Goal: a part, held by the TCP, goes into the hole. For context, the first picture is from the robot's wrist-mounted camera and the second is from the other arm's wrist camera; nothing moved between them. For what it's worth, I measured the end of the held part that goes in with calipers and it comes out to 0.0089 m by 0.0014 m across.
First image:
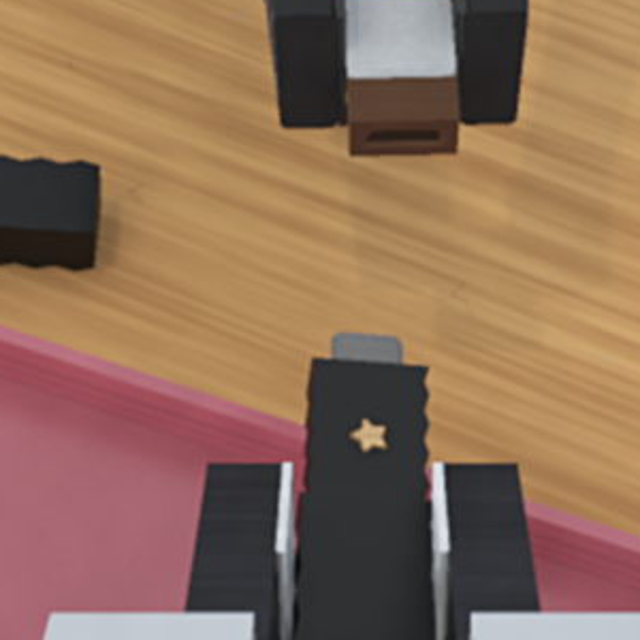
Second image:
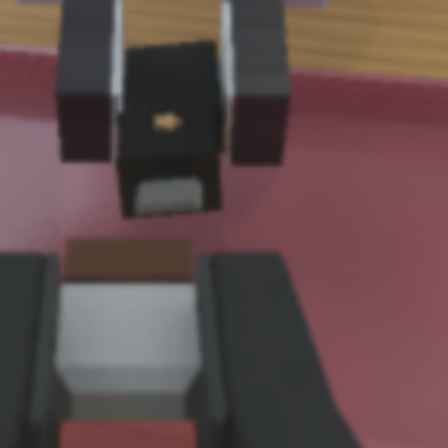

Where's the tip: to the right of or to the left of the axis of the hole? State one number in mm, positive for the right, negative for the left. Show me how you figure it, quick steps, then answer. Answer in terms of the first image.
Tip at (367, 336), hole at (403, 138)
Gap along the axis ≈ 25.0 mm
Pushed straight in, it lands at (361, 181)
Its miss has a component of 44.3 px to the left
Scale that way ≈ 7.83 px/mm
Offset = 44.3 / 7.83 = 5.7 mm
Answer: -5.7

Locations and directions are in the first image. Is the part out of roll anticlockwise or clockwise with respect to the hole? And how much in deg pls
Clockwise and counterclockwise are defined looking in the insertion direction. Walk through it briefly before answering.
Across its tip, its midline runs from (334, 334) to (400, 339)
Matched to the hole, that would run from (333, 336) to (401, 337)
So it's rolled about 7° clockwise
Answer: Clockwise, 7°

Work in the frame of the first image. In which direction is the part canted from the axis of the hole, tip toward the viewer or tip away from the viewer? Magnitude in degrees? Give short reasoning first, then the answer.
If it were straight, the part would be seen about 53° from end-on
It's seen about 56° from end-on
Its back end leans 56 - 53 = 3° away from the viewer, so its tip points toward the viewer
Answer: Toward, 3°

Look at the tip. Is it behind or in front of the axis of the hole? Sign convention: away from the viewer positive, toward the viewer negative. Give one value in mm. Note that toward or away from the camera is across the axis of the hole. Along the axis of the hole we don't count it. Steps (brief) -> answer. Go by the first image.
The first image: tip at (367, 336), hole at (403, 138)
The second image: tip at (168, 207), hole at (127, 262)
Let g be the gap along the axis, d the offset away from the first image's camera, and s the offset to the right in the first image
s ≈ -5.7 mm
In the first image it looks 23.2 mm out along the axis: 0.73 g + 0.69 d + 0.01 s = 23.2
In the second image it looks 7.0 mm out along the axis: 0.54 g - 0.84 d + 0.04 s = 7.0
Solving: g = 24.9 mm, d = 7.4 mm
Answer: 7.4

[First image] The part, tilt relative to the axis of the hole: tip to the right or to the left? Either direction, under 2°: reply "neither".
Right

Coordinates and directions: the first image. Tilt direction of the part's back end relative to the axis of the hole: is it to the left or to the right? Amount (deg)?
Left, 3°
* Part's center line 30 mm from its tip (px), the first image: (363, 557)
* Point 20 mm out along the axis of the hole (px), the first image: (410, 262)
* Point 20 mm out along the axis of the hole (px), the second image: (127, 173)
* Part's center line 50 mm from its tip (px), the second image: (172, 68)
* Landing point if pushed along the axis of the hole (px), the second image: (174, 322)

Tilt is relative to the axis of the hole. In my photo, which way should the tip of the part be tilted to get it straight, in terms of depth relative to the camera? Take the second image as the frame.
Away from the camera

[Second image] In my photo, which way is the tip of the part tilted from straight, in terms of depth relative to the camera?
Toward the camera

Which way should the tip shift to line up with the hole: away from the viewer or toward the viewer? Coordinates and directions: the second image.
Toward

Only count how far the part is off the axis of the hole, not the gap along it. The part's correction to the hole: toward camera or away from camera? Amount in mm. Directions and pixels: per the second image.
Toward camera, 7.9 mm.
